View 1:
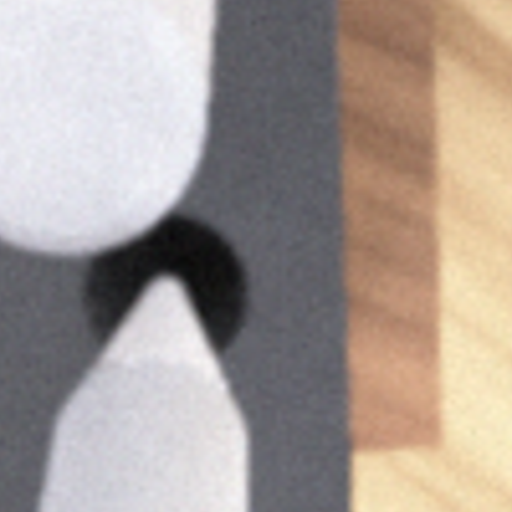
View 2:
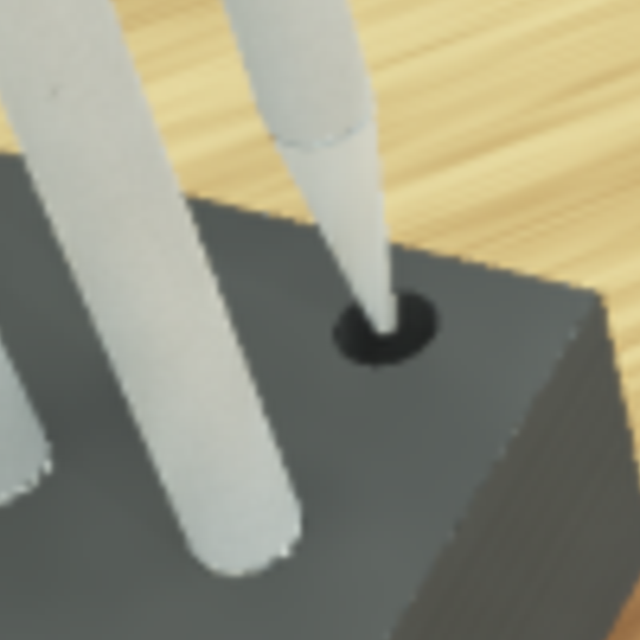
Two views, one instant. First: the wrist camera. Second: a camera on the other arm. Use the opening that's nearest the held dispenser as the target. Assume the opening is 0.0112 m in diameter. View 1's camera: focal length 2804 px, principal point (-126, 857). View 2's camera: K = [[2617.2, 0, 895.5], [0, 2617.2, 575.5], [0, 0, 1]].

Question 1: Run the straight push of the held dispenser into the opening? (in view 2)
Yes. It's lined up and straight, so slide it straight in.
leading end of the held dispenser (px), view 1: (165, 294)
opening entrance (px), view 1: (165, 295)
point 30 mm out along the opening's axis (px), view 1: (150, 449)
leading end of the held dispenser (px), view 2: (384, 326)
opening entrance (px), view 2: (386, 327)
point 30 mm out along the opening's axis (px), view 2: (319, 109)
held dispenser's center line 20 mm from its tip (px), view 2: (341, 184)
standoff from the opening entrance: 0 mm
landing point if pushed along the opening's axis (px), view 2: (385, 327)
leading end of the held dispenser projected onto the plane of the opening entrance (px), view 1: (165, 293)
